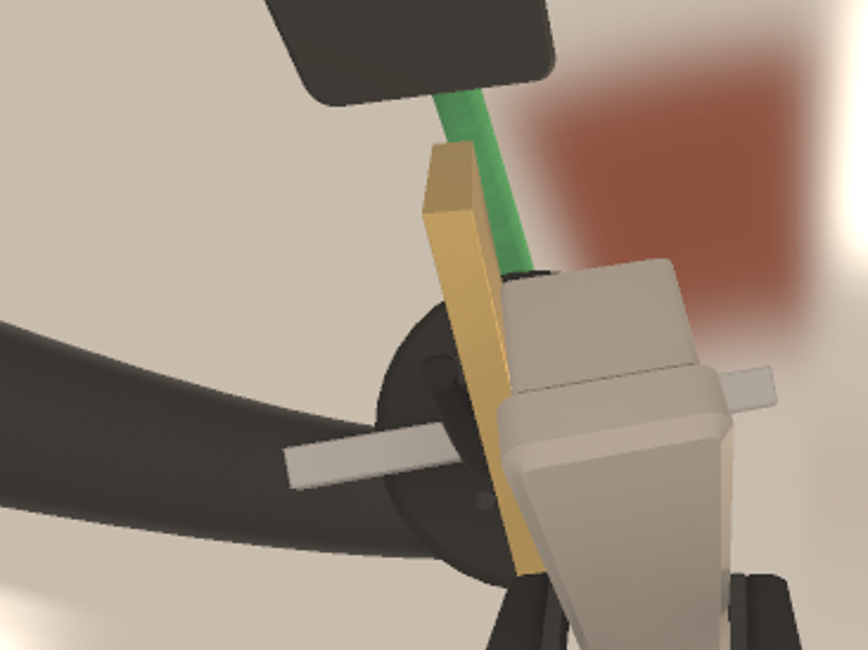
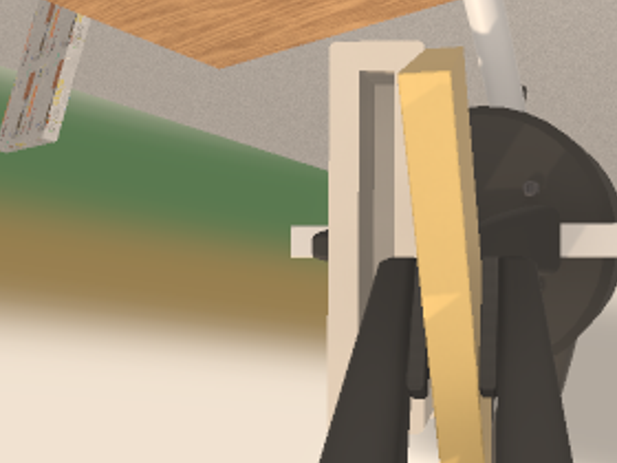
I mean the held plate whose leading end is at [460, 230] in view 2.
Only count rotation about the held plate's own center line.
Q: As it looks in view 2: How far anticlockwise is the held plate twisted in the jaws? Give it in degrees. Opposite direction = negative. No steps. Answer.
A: 3
